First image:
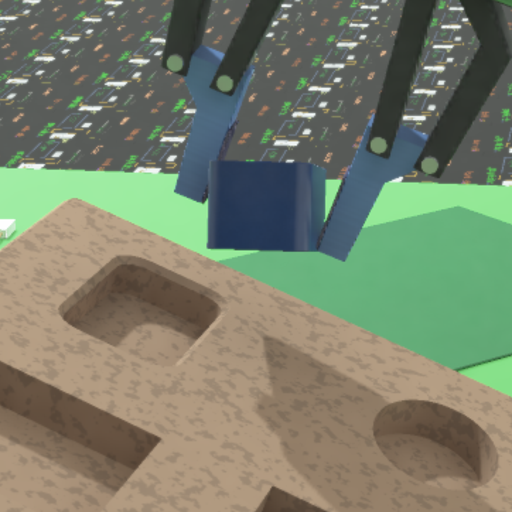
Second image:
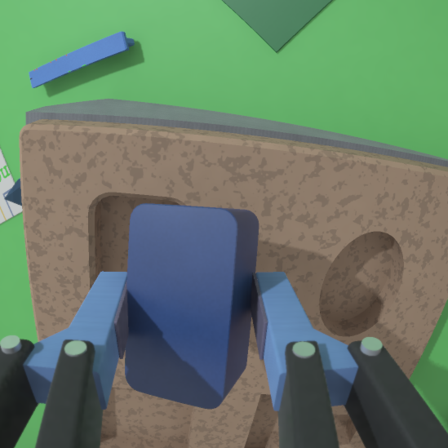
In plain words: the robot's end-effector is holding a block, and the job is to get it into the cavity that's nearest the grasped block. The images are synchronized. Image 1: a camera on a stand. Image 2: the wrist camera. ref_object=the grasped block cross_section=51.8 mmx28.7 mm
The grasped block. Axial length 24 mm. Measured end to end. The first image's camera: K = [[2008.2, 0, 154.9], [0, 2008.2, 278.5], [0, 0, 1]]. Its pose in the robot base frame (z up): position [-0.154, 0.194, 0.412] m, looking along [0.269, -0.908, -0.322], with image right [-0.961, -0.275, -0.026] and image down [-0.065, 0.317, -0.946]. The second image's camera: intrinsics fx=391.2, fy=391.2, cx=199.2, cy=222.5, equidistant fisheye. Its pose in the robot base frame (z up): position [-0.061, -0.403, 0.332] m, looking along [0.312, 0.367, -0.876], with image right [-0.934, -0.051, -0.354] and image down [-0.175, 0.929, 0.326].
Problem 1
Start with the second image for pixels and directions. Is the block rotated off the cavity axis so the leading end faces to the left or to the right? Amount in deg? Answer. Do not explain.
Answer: 23.5° right

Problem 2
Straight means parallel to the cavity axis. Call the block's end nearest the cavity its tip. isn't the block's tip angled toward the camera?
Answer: no

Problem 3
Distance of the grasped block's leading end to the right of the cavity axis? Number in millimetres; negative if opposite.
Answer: 24.4

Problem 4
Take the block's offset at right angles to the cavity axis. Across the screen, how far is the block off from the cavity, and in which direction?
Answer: 24.4 mm to the right

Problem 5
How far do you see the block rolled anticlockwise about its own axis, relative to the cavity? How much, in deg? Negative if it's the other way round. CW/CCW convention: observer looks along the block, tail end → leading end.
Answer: 5.8

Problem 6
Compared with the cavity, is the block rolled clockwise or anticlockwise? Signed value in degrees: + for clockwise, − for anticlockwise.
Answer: -5.8

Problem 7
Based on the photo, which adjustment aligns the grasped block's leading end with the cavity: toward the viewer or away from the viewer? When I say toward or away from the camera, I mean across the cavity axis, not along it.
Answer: Away

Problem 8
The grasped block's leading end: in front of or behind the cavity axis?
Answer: In front
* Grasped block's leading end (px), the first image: x=267, y=250
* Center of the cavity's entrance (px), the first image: x=146, y=308
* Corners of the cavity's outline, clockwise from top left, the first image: x=57, y=316, x=127, y=253, x=229, y=300, x=168, y=368
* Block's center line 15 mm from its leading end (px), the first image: x=268, y=198
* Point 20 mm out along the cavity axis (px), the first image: x=168, y=248
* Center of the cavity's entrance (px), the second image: x=138, y=271
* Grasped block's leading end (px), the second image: x=207, y=291
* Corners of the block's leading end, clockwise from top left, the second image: x=170, y=204, x=260, y=210, x=245, y=377, x=162, y=360
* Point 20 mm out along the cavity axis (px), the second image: x=130, y=300
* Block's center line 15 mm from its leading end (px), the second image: x=189, y=302
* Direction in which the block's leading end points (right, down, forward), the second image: [0.35, -0.02, 0.94]
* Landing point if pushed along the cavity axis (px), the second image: x=206, y=251
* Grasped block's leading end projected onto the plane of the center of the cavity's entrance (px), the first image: x=235, y=331
